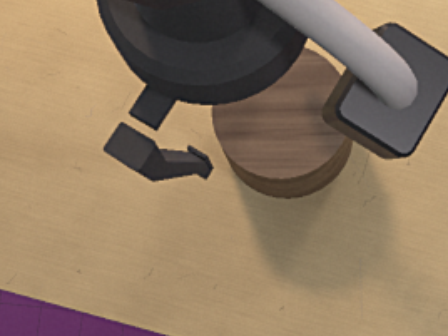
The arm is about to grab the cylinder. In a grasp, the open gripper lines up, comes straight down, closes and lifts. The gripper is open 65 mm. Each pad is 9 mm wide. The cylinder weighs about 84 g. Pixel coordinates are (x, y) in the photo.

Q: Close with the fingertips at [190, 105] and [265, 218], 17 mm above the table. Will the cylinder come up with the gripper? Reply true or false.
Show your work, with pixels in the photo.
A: Way in: clear.
The fingers overlap it by 28 mm from their tips.
They only catch its edge, so the first finger pushes it aside.
Answer: false
